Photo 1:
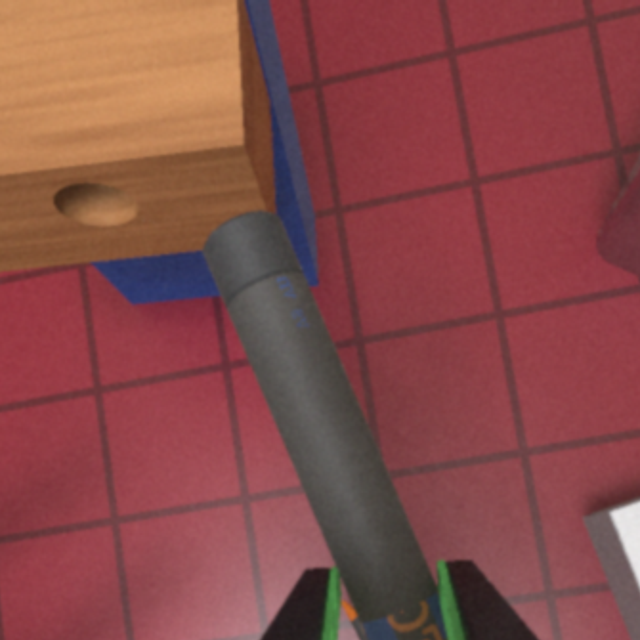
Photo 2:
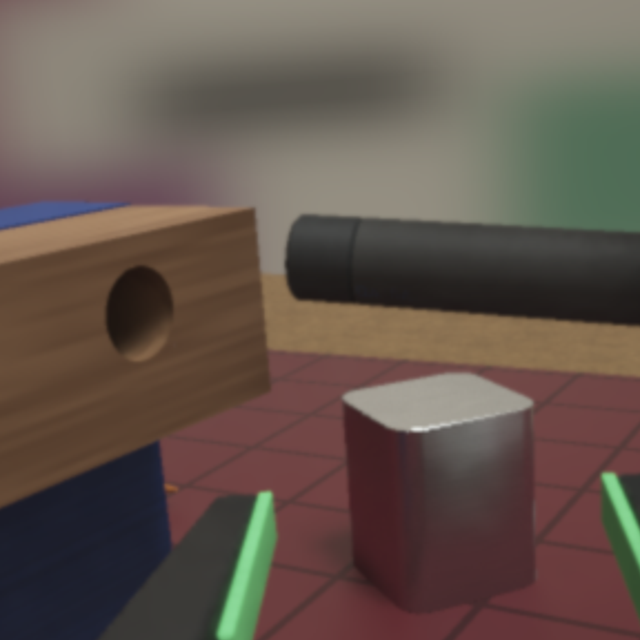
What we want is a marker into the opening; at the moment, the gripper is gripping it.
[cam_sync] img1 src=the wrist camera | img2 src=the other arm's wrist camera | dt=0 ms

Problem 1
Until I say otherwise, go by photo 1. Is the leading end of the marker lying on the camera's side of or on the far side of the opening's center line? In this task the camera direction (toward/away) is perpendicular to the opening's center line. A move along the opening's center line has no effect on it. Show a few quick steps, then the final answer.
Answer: Photo 1: leading end at [240, 233], opening at [96, 205]
Photo 2: leading end at [296, 257], opening at [140, 313]
Let g be the gap along the axis, d the offset away from photo 1's camera, and s the offset to the right in photo 1
s ≈ 30.3 mm
In photo 1 it looks 2.6 mm out along the axis: 0.88 g + 0.47 d - 0.05 s = 2.6
In photo 2 it looks -14.5 mm across the axis (down is positive): 1.0 d + 0.03 s = -14.5
Solving: g = 12.9 mm, d = -15.4 mm
Answer: camera's side
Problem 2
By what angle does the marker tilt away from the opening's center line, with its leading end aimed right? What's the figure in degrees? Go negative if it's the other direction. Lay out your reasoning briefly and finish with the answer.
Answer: Leading end at [240, 233]
50 mm back along its center line: [333, 452]
If it were straight, that would be at [251, 469]
The difference has a component of 81.9 px right
At about 4.78 px/mm, that's 81.9 / 4.78 = 17.1 mm
Its tail end leans asin(17.1 / 50) = 20° that way, so its leading end points left
Answer: -20
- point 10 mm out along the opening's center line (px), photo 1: [98, 248]
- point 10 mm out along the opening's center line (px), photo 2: [178, 317]
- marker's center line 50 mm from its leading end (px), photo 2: [542, 273]
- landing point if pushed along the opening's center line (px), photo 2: [248, 255]
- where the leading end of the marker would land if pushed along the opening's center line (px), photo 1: [237, 174]
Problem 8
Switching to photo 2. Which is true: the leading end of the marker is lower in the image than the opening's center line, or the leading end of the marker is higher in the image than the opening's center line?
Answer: higher
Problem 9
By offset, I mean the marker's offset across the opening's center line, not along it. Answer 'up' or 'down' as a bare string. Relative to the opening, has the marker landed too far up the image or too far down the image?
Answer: up
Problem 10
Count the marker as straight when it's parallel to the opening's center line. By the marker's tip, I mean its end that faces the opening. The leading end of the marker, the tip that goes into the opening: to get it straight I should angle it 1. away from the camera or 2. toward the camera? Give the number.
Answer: 1
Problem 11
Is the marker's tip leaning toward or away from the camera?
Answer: It's leaning toward the camera.
